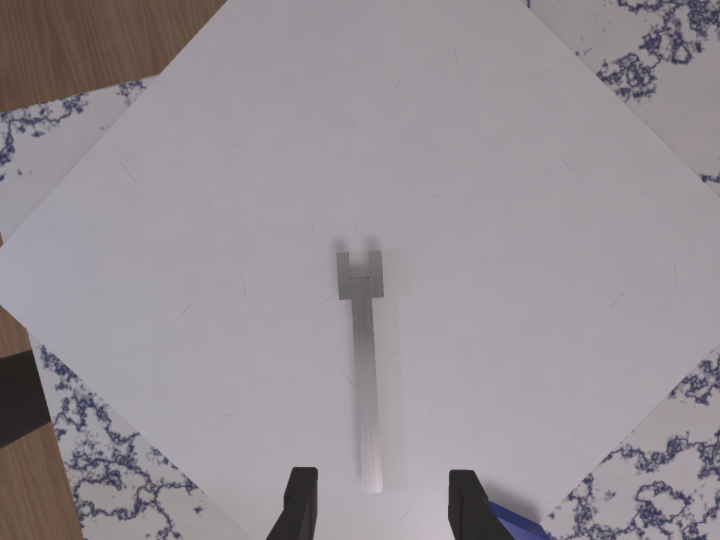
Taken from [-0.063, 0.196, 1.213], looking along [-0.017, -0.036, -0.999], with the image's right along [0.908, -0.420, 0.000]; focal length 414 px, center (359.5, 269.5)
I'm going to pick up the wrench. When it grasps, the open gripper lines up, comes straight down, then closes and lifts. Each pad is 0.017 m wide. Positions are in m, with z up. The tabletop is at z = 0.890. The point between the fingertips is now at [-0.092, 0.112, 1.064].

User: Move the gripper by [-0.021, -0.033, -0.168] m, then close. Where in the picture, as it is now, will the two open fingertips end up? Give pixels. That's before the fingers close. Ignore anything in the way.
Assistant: [333, 416] and [394, 417]

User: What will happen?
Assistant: It's held firmly, and lifts cleanly.

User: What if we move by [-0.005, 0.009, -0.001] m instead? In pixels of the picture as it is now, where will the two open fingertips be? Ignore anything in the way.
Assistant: [295, 475] and [425, 477]

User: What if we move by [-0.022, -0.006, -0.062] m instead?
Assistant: [296, 452] and [389, 453]

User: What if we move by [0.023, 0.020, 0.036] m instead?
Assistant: [348, 470] and [520, 473]

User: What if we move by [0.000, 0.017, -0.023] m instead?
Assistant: [305, 424] and [419, 426]

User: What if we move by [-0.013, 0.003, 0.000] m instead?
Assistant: [283, 499] and [413, 501]
